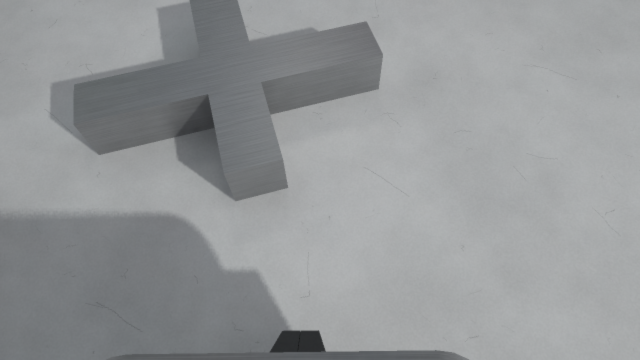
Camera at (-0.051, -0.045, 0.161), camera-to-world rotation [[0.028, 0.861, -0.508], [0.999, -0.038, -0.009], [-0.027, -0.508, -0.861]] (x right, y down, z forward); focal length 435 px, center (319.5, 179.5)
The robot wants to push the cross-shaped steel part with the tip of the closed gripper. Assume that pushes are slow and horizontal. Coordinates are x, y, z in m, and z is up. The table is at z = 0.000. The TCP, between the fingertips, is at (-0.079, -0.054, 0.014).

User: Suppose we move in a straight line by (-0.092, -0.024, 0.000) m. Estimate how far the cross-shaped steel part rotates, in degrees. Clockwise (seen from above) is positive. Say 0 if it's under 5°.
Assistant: 0
